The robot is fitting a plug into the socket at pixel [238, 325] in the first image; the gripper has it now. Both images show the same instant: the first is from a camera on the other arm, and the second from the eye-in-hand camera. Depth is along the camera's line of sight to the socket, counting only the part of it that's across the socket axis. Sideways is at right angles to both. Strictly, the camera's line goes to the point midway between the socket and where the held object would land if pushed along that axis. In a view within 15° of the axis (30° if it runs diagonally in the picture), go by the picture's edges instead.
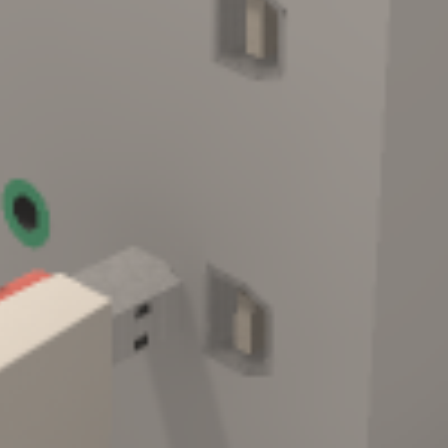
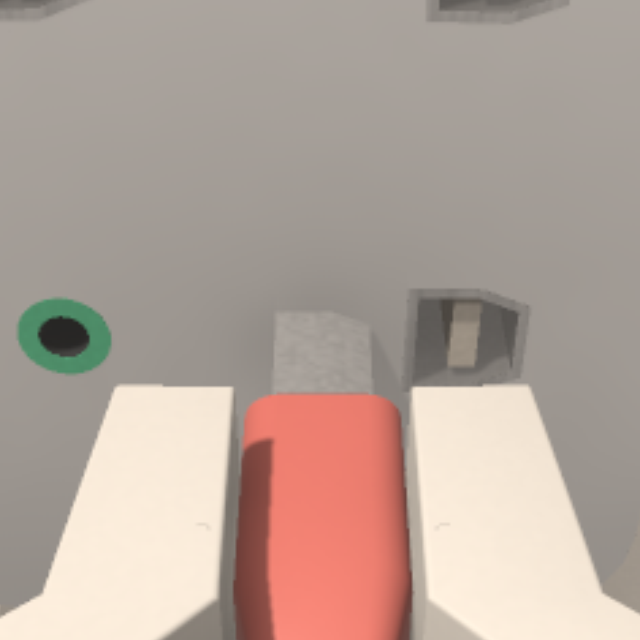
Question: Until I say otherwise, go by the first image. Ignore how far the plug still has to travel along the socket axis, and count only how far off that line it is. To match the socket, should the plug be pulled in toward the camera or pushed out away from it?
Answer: Pulled in
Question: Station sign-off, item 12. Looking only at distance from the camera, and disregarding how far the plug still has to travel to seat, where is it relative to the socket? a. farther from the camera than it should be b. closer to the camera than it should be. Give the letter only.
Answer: a
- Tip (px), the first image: (158, 292)
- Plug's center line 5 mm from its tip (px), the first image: (122, 310)
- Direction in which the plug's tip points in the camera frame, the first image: [0.61, -0.18, 0.77]
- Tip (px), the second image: (322, 350)
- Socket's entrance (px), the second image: (465, 342)
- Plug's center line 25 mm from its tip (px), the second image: (323, 592)
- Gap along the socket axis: 0 mm
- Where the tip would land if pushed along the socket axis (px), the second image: (322, 348)
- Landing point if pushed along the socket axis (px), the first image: (160, 291)
